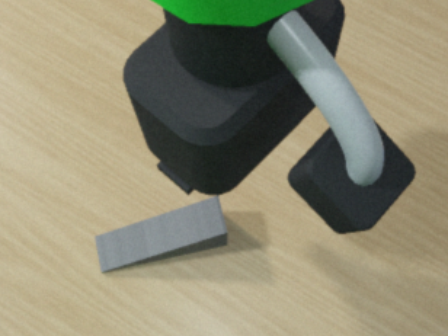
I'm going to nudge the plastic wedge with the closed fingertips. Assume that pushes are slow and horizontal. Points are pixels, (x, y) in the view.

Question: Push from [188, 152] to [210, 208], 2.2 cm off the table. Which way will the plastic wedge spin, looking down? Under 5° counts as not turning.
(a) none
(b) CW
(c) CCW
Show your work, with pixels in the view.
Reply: In the view, it goes mostly down.
The center of mass is at [177, 233]. Projected to the push's height, it's at [175, 227].
The push's line passes right of the center of mass.
Pushing down, right of the center of mass, turns it clockwise.
Answer: b
